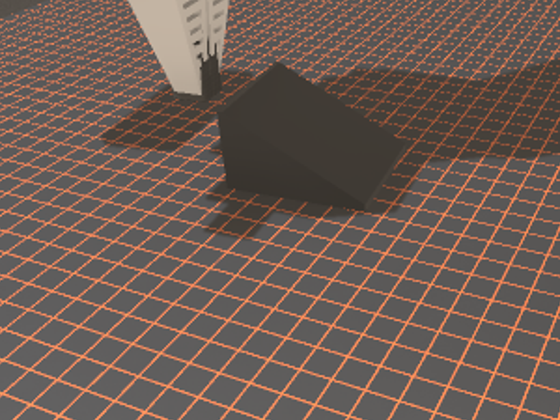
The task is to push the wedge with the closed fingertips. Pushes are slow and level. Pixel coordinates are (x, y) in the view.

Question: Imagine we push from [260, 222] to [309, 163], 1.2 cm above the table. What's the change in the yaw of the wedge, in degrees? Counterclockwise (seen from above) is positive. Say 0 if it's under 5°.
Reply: 6
